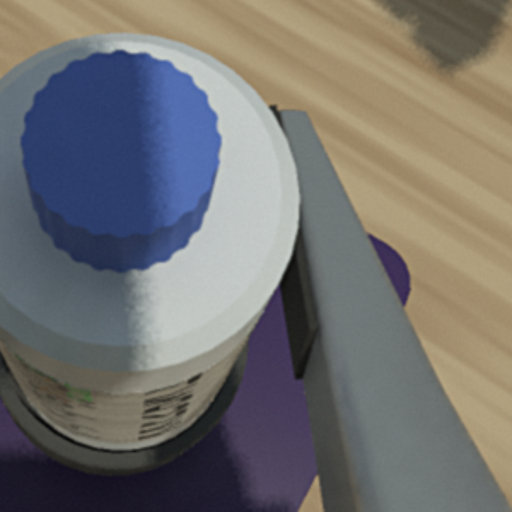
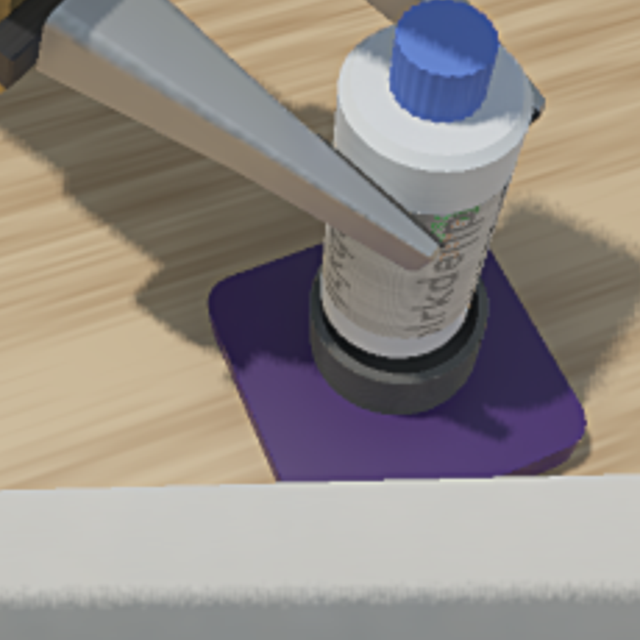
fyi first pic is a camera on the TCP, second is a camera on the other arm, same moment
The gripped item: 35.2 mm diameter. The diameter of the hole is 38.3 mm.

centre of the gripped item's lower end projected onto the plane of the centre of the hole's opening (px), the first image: [119, 338]
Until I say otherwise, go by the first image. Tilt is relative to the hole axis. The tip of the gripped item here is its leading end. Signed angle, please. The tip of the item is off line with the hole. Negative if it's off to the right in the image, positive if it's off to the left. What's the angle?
-2°
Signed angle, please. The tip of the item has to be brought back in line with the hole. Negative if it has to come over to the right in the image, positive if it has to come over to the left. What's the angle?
2°
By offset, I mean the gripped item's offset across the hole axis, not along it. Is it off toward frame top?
No
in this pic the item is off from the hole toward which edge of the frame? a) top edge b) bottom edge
b
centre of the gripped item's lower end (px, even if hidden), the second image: [394, 295]
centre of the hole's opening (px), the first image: [117, 329]
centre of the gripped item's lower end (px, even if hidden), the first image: [119, 336]
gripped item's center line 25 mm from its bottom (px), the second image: [406, 238]
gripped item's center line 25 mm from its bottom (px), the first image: [119, 301]
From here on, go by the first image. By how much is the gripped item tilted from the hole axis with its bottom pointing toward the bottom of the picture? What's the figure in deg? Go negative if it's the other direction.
1
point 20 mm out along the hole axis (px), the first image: [122, 304]
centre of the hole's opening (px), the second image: [399, 301]
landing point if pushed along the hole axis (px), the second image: [393, 299]
